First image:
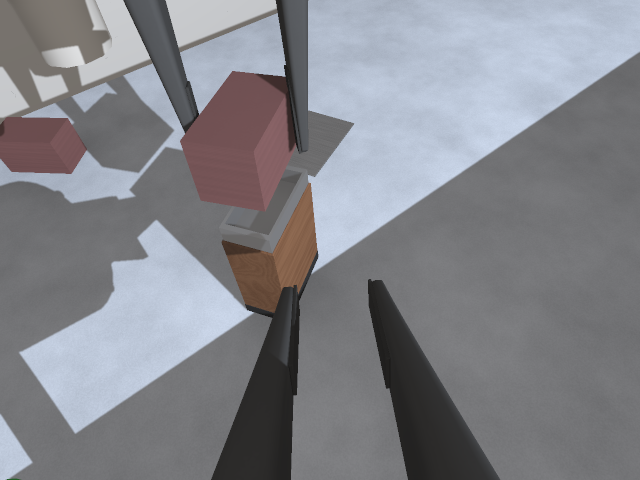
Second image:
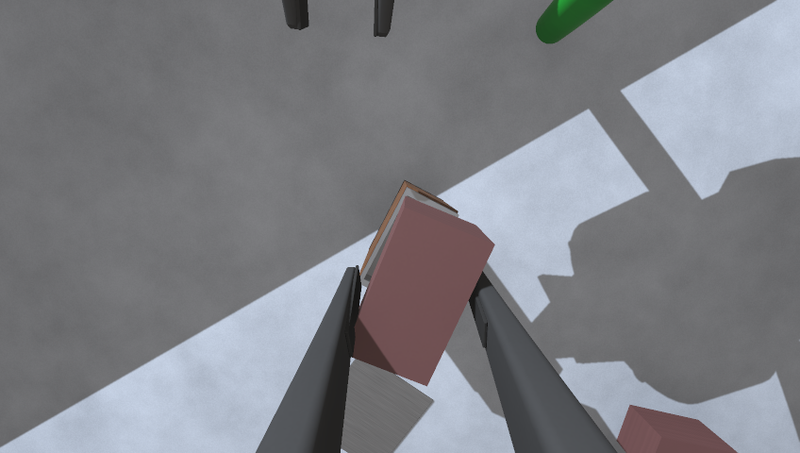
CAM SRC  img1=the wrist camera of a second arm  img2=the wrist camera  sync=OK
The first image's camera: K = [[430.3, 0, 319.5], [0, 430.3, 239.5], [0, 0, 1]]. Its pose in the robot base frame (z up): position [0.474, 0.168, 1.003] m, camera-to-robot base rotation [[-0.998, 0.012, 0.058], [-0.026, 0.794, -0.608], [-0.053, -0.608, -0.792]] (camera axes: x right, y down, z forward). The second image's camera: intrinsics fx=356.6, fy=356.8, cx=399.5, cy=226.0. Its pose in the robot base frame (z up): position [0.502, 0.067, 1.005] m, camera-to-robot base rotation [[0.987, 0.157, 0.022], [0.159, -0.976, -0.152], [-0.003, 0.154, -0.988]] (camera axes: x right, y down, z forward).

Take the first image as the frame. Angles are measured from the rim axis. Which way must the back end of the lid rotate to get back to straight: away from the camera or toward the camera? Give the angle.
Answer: Toward the camera, 2°
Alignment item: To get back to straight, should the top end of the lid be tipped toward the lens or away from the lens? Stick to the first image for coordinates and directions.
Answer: The top end should be tipped 2° toward the lens.
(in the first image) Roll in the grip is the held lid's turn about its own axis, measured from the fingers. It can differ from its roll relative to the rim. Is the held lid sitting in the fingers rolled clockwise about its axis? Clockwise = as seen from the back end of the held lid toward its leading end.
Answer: yes
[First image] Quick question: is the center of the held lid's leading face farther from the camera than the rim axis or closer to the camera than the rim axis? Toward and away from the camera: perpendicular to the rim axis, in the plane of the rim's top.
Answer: farther
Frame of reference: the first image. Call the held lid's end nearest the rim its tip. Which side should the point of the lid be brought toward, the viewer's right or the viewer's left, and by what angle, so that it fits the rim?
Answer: The viewer's right, 2°
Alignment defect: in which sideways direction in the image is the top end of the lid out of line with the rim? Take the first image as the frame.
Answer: Right
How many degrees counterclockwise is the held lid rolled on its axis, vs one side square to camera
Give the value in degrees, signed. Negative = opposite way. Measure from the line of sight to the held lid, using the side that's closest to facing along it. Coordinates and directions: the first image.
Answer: -28
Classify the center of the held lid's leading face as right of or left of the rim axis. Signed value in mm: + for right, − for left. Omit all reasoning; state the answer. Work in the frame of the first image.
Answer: -1.8
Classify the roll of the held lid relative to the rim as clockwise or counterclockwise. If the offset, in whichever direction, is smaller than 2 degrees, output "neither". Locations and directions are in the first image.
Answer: counterclockwise
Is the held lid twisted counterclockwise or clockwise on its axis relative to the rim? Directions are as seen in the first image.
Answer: counterclockwise
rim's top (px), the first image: (265, 197)
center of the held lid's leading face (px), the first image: (253, 167)
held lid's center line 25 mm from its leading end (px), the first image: (243, 116)
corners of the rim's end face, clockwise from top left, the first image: (261, 159), (307, 169), (269, 240), (218, 227)
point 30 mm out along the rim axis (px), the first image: (253, 144)
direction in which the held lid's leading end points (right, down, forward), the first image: [0.04, 0.64, 0.77]
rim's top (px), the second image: (407, 249)
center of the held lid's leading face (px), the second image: (414, 269)
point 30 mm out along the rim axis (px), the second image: (409, 269)
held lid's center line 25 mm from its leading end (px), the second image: (416, 295)
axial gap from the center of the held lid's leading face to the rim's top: 14.4 mm
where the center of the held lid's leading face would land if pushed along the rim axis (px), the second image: (413, 260)
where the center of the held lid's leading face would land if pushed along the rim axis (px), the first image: (259, 190)
